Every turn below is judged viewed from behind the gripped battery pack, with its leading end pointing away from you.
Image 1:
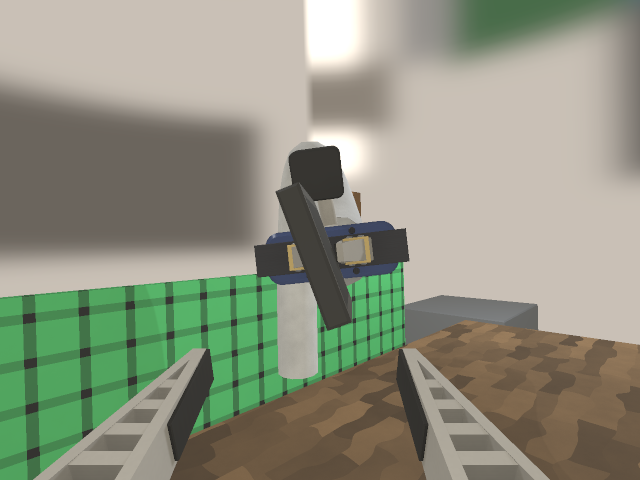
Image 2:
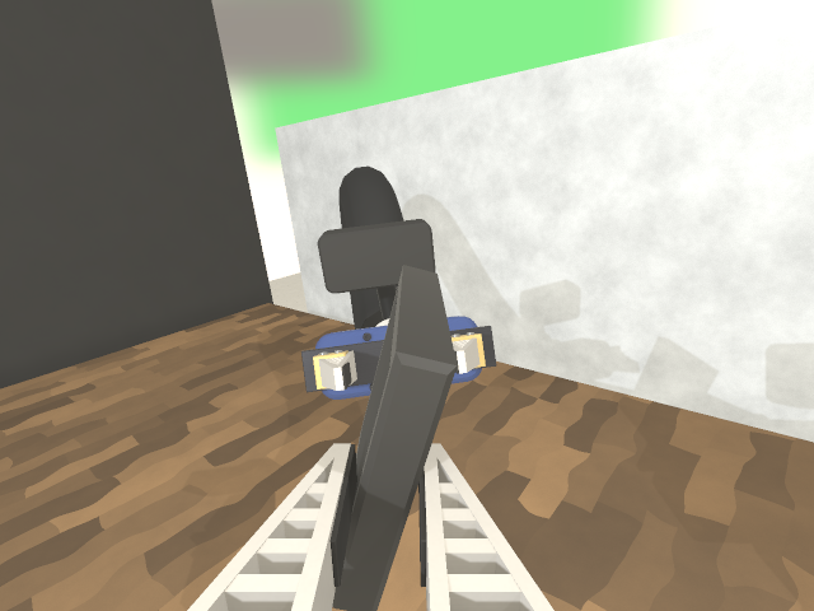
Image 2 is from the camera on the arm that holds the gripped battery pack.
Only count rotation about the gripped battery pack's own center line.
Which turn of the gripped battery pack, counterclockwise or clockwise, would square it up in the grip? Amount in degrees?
counterclockwise, 14°
